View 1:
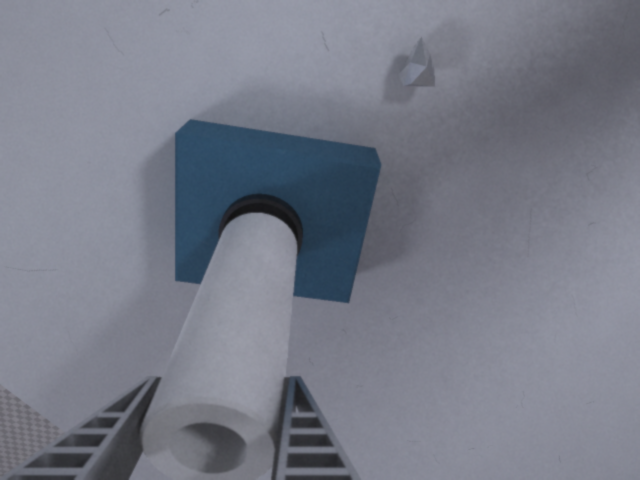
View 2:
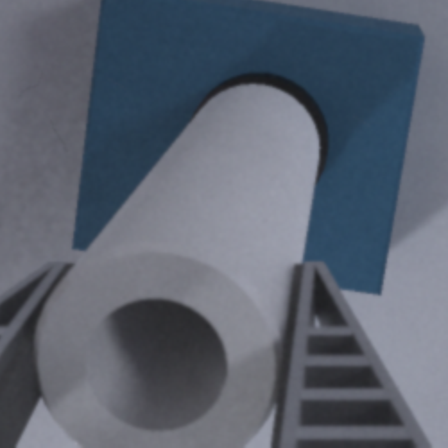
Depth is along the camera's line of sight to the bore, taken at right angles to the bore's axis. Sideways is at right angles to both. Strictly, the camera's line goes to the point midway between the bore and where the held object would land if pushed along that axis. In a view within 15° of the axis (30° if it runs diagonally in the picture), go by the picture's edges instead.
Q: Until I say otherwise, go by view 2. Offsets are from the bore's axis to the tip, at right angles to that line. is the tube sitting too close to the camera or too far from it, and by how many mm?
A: too close to the camera, 1.3 mm
